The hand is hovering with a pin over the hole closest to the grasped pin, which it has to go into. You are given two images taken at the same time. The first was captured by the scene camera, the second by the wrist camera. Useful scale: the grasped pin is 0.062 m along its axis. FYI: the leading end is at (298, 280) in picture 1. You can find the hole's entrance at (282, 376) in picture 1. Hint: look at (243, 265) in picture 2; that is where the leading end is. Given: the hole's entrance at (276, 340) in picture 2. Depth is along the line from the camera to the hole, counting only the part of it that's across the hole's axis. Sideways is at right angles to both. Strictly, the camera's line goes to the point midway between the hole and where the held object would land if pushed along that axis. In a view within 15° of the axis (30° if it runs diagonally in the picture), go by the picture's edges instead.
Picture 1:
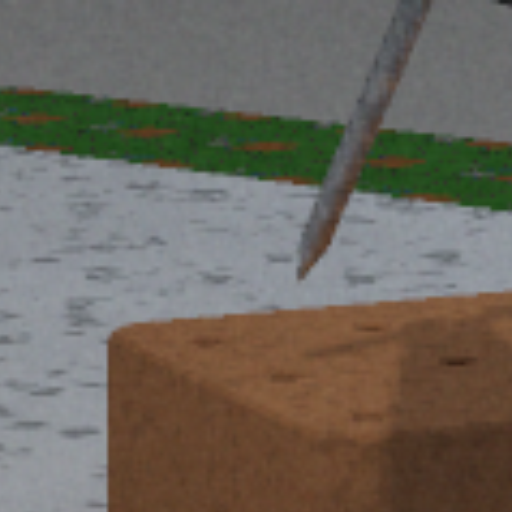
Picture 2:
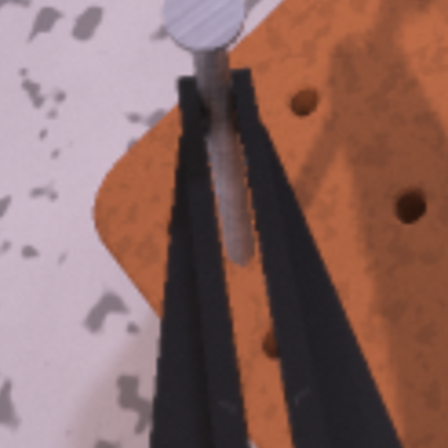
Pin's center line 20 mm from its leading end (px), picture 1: (364, 123)
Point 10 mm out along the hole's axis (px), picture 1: (285, 289)
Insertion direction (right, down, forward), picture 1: [0.02, 0.93, 0.38]
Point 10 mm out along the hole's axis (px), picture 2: (238, 300)
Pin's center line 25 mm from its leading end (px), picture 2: (229, 177)
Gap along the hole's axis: 10 mm
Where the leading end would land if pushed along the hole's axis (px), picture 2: (281, 307)
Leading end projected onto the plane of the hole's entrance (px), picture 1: (296, 369)
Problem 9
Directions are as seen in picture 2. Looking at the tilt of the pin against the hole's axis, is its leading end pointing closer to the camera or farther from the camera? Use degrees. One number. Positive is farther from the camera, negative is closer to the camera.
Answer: 21
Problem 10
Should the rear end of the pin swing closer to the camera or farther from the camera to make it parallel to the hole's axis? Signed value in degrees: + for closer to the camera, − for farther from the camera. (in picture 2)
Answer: -21
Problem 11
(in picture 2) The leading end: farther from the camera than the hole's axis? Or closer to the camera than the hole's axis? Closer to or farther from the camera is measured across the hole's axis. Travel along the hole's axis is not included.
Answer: Farther
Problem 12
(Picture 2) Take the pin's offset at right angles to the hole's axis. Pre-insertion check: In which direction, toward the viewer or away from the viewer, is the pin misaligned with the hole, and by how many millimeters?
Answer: Away from the viewer, 3 mm
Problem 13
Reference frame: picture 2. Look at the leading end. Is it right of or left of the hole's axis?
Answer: Right
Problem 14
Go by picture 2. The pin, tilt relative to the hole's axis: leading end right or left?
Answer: Left
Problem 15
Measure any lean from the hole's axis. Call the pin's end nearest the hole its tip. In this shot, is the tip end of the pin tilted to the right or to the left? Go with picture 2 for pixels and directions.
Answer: It's tilted to the left.
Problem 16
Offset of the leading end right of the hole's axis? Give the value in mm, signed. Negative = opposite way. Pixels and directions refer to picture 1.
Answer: 2
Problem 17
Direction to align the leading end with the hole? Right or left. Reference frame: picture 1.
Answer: Left
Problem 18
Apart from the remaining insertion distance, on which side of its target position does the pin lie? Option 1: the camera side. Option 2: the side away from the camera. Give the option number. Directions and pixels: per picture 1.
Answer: 2
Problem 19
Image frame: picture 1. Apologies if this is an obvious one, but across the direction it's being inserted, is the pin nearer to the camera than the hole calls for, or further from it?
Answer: further
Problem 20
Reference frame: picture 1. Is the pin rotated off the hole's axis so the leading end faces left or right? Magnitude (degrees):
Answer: 20 degrees left
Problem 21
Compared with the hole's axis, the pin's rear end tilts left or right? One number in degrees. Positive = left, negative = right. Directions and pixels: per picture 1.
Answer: -20
